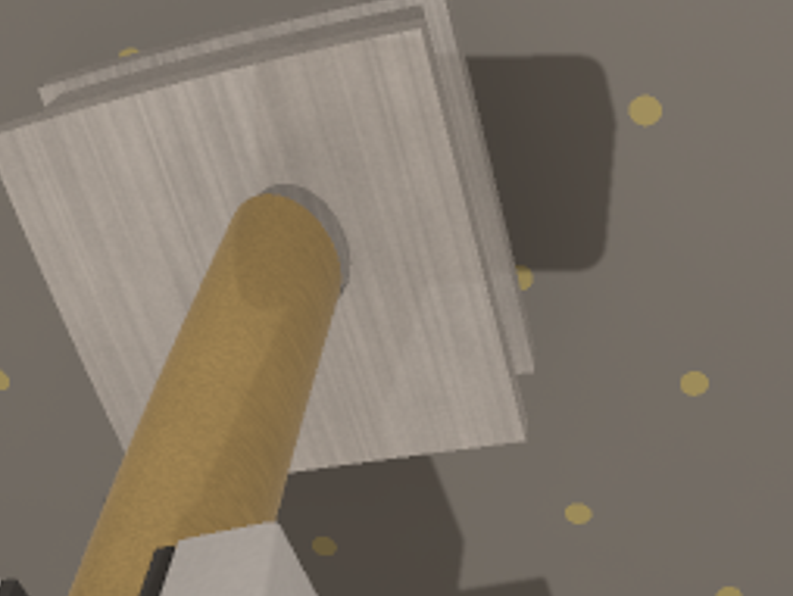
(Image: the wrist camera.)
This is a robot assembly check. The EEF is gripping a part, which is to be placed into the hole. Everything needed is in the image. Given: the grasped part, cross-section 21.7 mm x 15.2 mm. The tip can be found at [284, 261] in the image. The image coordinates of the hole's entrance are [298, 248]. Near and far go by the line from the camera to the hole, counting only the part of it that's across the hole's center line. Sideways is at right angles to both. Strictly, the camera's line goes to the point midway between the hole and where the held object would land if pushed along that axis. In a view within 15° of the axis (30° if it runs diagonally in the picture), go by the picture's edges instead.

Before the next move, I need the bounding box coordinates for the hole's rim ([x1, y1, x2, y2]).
[246, 183, 350, 310]
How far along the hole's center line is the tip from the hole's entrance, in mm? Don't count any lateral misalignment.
12.9 mm
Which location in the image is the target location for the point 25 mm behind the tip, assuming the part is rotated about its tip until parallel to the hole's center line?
[237, 357]
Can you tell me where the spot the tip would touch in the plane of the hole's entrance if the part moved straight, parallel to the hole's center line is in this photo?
[305, 220]
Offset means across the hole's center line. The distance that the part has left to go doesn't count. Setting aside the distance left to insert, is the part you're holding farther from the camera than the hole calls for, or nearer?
Nearer
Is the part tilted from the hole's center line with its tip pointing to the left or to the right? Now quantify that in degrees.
3° left
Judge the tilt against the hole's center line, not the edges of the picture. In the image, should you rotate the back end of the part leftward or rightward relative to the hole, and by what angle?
Leftward, 3°
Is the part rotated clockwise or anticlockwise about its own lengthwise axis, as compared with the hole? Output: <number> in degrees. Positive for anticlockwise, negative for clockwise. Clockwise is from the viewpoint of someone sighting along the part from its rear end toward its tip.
3
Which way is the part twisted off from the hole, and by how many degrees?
Counterclockwise, 3°
